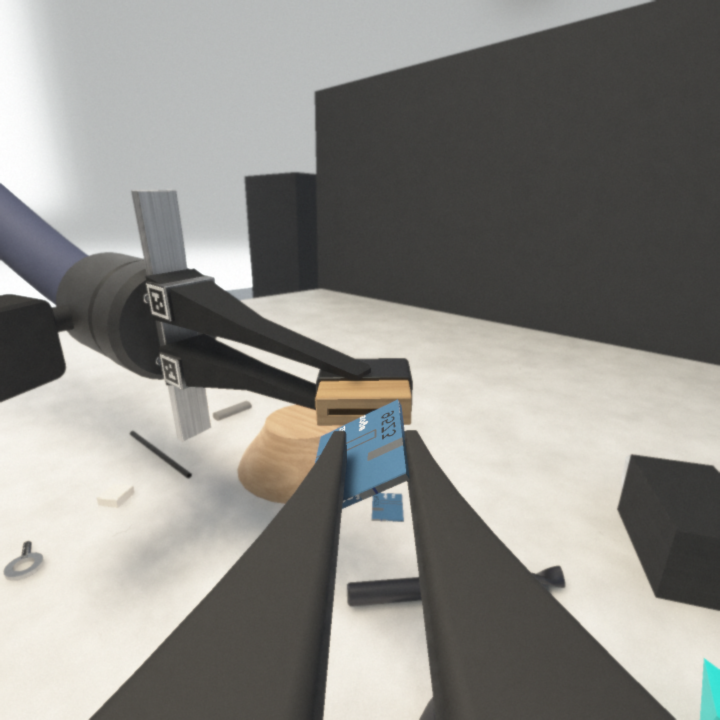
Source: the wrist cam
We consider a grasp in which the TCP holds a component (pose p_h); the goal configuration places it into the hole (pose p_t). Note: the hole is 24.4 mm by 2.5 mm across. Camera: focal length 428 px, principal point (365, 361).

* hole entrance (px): (363, 412)
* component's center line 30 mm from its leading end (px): (356, 492)
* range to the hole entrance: 14.7 cm
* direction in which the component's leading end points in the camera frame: [0.02, -0.37, 0.93]
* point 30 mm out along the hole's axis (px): (361, 464)
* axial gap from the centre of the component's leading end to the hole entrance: 27.0 mm
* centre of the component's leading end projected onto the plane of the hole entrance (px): (362, 380)
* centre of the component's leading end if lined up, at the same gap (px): (361, 457)

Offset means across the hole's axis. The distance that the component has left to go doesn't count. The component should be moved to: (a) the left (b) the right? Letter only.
b

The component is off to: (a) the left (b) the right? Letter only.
a

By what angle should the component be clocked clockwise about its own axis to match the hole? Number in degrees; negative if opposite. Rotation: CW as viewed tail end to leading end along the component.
28

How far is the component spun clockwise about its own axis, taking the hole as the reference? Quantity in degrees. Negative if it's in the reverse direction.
-28

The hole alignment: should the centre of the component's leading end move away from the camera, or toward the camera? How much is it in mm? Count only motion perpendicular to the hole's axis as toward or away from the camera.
away, 11.9 mm

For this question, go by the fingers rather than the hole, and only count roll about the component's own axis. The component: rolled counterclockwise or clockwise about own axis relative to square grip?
counterclockwise
